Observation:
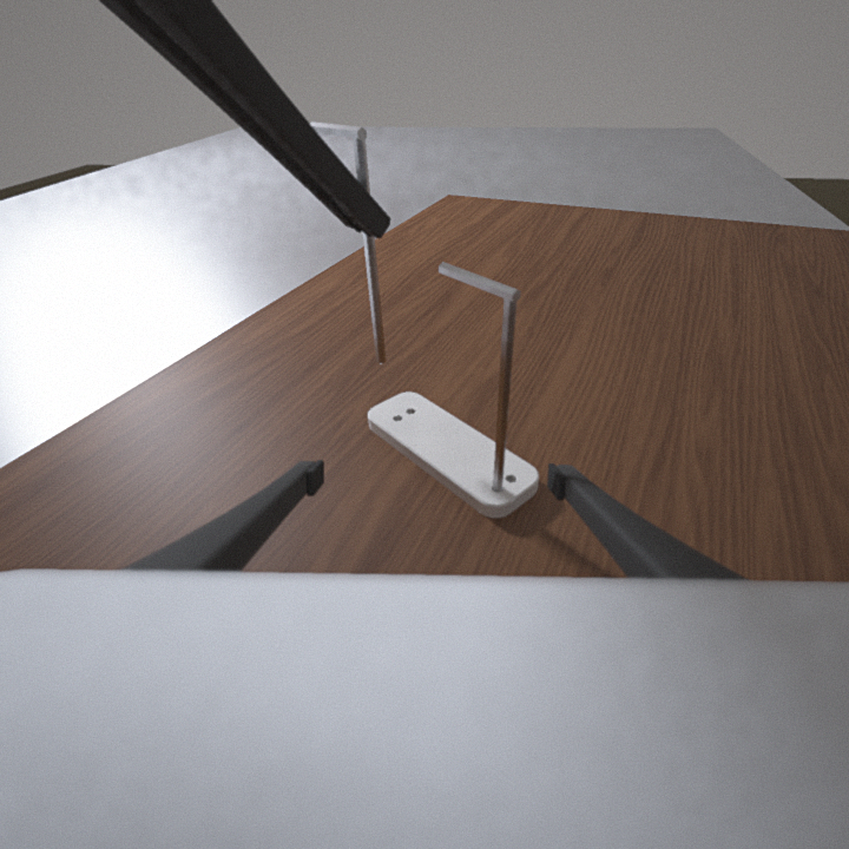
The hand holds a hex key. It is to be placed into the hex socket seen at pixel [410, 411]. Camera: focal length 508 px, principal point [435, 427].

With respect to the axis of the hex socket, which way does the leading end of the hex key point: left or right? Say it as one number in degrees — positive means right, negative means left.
0

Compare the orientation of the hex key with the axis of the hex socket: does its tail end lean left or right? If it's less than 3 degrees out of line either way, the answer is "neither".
neither

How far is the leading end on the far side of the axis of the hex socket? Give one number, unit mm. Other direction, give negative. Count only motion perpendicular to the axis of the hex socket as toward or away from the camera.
-3.7

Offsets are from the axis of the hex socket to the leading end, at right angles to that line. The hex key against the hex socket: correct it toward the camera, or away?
away

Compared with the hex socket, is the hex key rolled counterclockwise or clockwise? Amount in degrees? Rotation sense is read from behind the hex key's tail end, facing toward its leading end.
Unclear from this view: somewhere between 25 degrees clockwise and 28 degrees counterclockwise. I'd look again from closer, or from another side.

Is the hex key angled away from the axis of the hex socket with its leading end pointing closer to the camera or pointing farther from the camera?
closer

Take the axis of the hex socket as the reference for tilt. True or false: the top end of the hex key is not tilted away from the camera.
False

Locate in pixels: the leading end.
[381, 361]

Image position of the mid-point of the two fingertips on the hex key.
[370, 225]

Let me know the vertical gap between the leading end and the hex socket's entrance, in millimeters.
28.5 mm

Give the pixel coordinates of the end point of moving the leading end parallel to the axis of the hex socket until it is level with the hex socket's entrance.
[387, 418]

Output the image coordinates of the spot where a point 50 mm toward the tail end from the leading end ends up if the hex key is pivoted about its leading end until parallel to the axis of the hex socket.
[367, 235]
